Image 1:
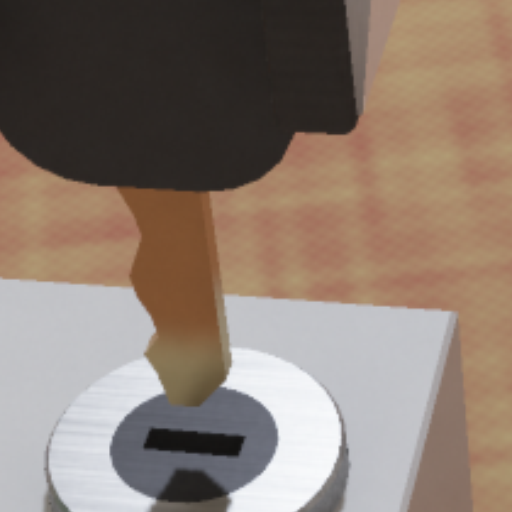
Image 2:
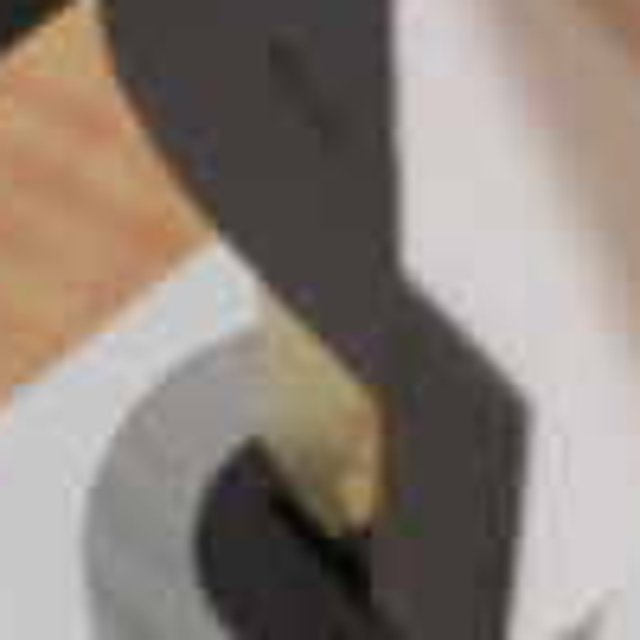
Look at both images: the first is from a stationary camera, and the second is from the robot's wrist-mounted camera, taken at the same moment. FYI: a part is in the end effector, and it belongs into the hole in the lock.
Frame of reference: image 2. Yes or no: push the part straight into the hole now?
Yes. It's lined up and straight, so push it straight in.
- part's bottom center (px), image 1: (187, 397)
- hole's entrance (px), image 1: (194, 442)
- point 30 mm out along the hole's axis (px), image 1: (148, 135)
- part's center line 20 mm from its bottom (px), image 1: (156, 192)
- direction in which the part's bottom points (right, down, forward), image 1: [0.11, 0.84, 0.53]
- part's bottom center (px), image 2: (335, 507)
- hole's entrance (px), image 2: (335, 543)
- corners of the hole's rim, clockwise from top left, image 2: (260, 501), (299, 469), (410, 586), (371, 619)
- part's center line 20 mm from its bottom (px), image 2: (338, 325)
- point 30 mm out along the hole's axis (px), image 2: (338, 267)
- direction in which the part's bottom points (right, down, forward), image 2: [0.00, 0.32, 0.95]
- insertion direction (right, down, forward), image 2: [0.00, 0.32, 0.95]
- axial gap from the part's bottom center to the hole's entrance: 4.7 mm
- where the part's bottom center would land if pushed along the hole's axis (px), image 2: (335, 543)
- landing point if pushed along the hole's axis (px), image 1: (194, 442)
